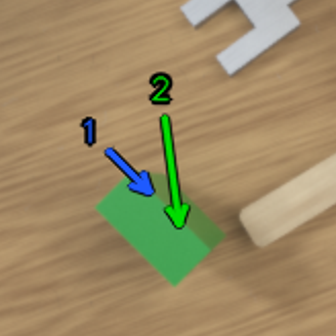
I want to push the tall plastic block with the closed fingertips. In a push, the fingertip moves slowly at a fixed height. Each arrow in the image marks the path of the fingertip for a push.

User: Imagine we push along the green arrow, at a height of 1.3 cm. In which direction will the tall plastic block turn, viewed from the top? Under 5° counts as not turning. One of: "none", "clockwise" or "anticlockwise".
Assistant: anticlockwise
